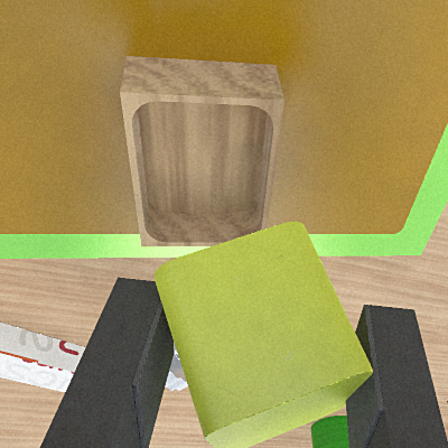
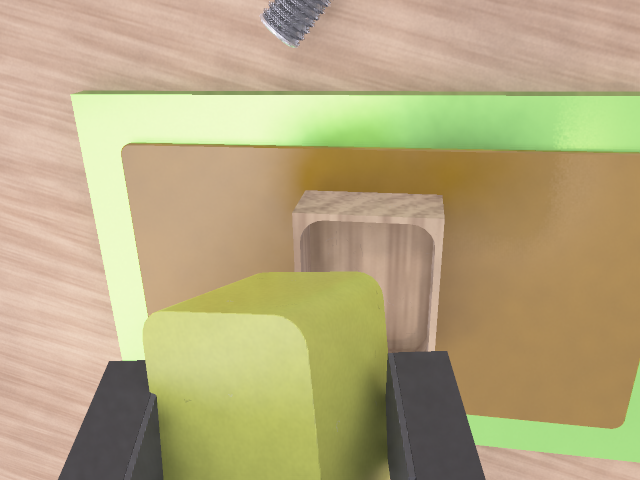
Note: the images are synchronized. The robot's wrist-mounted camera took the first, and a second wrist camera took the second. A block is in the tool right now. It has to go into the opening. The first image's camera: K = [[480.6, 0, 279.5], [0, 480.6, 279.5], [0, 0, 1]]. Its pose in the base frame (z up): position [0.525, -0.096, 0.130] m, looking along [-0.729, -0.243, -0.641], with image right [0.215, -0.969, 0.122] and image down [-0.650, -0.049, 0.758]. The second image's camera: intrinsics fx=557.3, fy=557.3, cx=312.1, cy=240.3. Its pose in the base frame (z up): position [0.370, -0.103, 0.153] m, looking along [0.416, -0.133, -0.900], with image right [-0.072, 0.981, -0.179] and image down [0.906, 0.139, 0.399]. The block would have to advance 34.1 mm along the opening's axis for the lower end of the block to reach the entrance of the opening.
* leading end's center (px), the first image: (236,286)
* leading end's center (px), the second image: (318,373)
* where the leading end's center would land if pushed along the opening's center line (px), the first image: (228,189)
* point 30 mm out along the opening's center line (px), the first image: (207,265)
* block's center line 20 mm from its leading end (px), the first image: (267,367)
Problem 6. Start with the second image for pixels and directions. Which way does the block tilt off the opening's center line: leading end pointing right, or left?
right
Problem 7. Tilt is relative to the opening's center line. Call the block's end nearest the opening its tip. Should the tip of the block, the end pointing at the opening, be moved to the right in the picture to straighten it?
No
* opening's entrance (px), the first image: (204,182)
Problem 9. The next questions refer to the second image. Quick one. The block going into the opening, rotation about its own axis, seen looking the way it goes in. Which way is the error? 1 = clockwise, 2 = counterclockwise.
2
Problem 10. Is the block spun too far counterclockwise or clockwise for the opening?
Counterclockwise
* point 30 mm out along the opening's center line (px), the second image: (352,373)
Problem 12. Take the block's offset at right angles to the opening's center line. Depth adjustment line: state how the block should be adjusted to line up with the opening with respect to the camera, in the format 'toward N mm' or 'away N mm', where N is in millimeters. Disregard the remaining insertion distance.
away 1.2 mm
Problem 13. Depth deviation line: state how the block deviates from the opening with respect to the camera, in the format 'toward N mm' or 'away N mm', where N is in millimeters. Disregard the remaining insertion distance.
toward 1.2 mm
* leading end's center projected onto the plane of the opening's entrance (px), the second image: (340,293)
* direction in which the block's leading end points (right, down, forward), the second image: [0.45, -0.15, 0.88]
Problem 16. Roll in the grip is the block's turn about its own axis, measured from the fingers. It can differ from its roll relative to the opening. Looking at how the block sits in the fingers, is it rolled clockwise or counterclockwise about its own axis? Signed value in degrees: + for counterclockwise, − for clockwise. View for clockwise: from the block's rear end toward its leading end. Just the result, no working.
4
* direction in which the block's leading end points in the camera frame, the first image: [-0.36, -0.85, 0.38]
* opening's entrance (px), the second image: (365,302)
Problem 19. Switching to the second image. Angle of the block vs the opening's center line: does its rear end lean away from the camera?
no
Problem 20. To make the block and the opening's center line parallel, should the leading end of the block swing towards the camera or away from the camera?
towards
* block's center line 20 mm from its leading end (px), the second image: (268,414)
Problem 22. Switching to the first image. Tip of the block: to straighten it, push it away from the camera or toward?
Away
